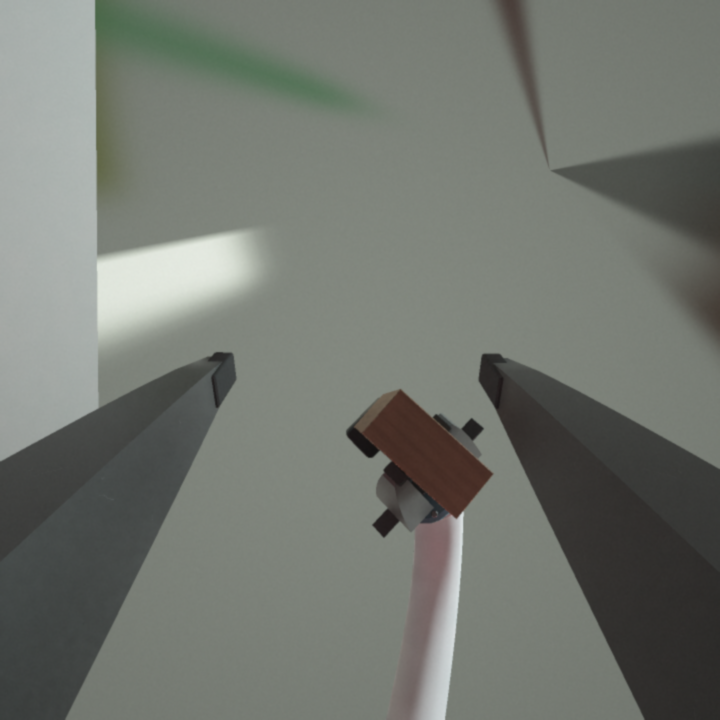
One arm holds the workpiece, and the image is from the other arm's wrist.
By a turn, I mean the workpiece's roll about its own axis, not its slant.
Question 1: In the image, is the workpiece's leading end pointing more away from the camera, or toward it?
Toward
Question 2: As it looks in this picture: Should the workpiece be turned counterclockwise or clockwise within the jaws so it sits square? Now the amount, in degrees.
3° clockwise
